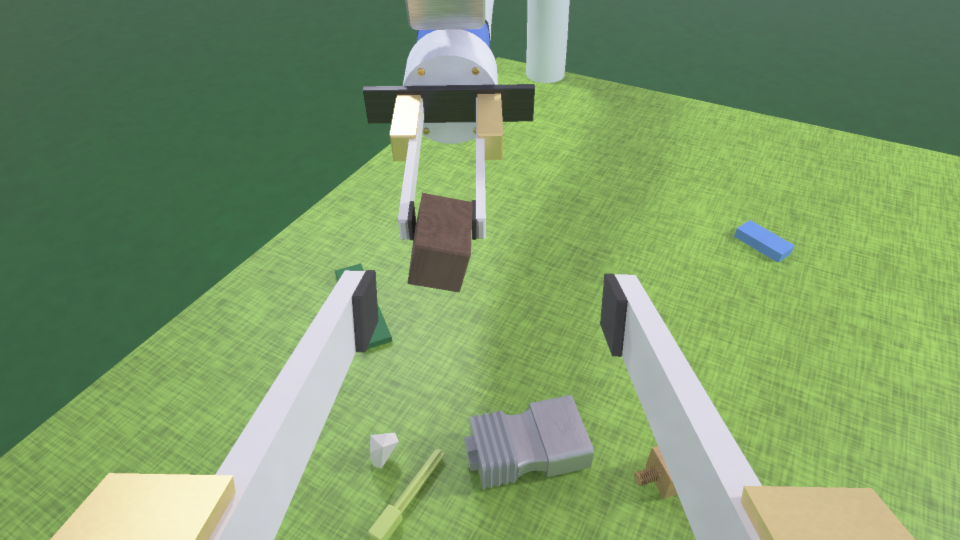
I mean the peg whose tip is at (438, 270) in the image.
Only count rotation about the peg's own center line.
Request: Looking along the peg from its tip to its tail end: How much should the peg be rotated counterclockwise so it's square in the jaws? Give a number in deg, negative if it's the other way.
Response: 14
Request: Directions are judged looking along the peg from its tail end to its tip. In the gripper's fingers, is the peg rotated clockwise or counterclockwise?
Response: Counterclockwise
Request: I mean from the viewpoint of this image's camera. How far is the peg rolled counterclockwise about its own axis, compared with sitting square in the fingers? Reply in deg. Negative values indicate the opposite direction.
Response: -14
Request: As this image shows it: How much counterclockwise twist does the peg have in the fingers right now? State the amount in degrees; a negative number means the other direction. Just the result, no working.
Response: -14
